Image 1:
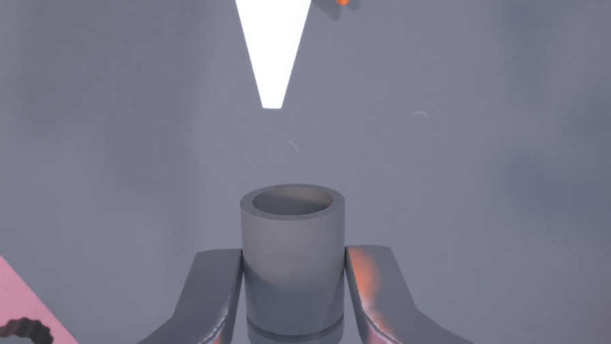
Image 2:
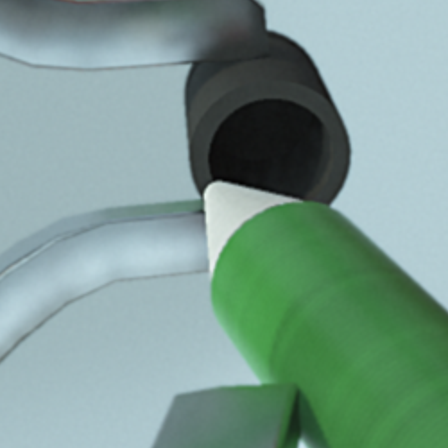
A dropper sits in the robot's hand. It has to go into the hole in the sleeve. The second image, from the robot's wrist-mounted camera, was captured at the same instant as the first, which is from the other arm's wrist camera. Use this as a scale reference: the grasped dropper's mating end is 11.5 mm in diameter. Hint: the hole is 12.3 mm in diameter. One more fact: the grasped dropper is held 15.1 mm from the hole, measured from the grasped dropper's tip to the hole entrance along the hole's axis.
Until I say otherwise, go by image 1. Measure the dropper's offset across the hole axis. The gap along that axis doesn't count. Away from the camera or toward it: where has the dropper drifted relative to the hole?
Toward it
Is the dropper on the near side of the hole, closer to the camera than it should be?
Yes
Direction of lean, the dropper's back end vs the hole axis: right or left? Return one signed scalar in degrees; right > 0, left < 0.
+2
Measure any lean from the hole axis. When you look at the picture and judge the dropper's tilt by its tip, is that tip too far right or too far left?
The tip is too far left.
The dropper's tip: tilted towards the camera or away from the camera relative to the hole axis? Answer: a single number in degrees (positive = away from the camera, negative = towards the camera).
-14
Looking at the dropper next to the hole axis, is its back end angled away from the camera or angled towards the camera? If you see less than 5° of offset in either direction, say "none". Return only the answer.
away
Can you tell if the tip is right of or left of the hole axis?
left
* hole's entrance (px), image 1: [292, 200]
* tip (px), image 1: [272, 107]
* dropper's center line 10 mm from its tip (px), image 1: [272, 30]
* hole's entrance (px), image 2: [271, 157]
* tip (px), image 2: [217, 194]
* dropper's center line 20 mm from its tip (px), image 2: [300, 288]
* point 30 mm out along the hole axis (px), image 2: [306, 283]
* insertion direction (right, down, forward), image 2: [-0.26, -0.31, 0.91]
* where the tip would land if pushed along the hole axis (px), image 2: [210, 140]
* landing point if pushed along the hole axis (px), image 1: [275, 214]
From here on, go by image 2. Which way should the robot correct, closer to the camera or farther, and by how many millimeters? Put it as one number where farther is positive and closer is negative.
+3 mm
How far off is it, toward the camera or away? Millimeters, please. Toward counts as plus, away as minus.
+3 mm
